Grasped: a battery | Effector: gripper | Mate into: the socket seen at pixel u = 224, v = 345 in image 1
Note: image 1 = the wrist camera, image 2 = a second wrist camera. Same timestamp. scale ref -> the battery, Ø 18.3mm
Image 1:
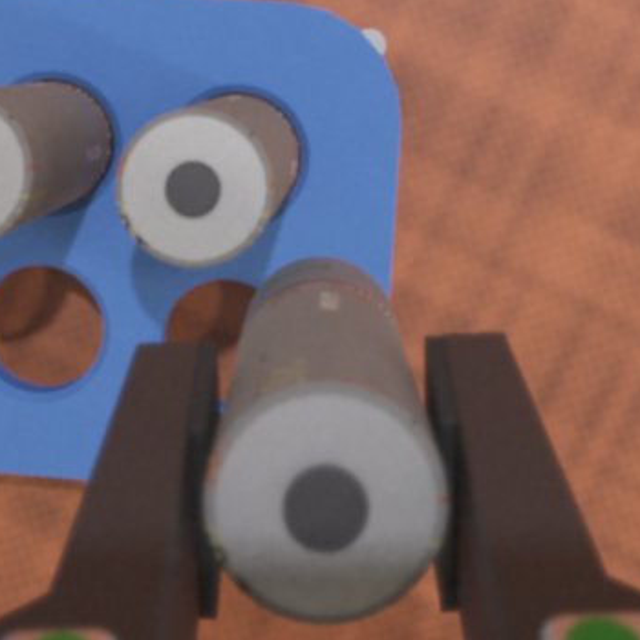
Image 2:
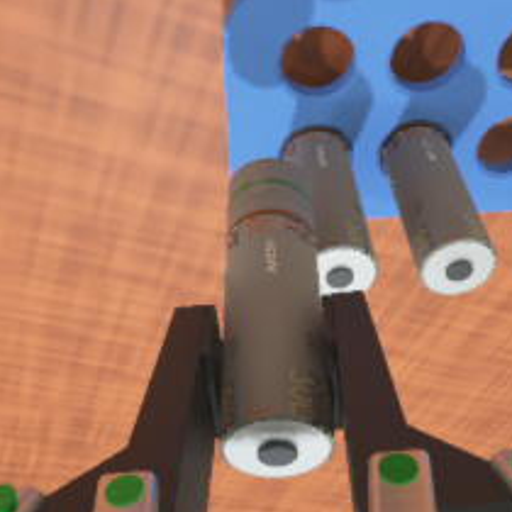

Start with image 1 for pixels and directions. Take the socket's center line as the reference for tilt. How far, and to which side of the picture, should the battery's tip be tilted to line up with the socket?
3° to the right
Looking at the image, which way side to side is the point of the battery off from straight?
Left
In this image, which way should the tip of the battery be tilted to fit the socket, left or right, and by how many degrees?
Right, 3 degrees
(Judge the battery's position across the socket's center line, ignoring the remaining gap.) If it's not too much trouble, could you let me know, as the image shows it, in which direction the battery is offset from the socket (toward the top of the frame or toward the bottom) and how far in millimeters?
Toward the top of the frame, 9 mm
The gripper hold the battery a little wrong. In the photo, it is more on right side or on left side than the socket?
Right side
